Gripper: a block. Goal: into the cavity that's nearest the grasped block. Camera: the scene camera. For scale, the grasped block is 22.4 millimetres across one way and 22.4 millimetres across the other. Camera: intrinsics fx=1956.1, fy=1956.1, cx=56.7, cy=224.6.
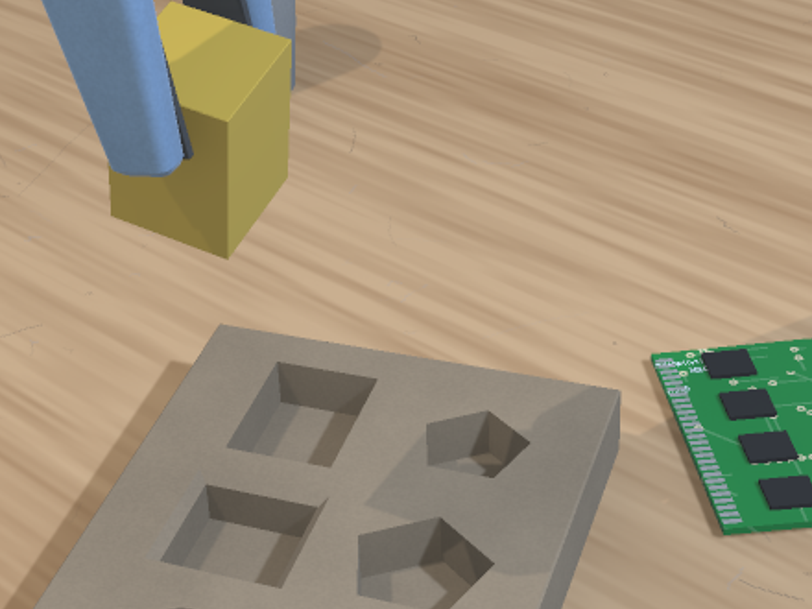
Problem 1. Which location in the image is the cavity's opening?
[238, 526]
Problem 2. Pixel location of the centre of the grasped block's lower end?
[200, 197]
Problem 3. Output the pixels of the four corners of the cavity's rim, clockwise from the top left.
[204, 476], [317, 499], [274, 579], [158, 553]
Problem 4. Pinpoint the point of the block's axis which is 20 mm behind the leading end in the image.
[198, 110]
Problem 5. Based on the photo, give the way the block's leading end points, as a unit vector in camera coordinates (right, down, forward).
[0.06, 0.71, 0.71]
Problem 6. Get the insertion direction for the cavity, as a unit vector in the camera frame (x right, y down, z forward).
[0.13, 0.84, 0.53]
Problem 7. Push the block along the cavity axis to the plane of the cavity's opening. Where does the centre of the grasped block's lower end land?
[235, 518]
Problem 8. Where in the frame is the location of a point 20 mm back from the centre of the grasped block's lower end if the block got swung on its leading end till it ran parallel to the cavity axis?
[188, 96]
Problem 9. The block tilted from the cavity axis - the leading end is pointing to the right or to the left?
left
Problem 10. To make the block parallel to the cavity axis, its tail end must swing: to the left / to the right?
left
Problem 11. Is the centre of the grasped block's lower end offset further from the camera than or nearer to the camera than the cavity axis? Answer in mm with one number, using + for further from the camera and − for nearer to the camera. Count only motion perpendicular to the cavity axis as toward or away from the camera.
2.3
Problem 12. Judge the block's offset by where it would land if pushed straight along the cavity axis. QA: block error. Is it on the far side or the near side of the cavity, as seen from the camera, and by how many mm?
Far side, 2.3 mm
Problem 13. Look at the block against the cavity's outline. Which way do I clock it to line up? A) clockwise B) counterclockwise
B
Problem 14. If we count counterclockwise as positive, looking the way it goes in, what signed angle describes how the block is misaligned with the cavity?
-7°
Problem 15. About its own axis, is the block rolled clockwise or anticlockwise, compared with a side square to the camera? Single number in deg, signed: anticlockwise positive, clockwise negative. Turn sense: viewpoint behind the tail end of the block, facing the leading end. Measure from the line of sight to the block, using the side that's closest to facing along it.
-29
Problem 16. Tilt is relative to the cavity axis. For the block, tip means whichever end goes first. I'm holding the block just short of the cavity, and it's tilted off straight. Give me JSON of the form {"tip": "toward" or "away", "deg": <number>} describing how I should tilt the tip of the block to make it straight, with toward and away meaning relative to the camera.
{"tip": "toward", "deg": 13}
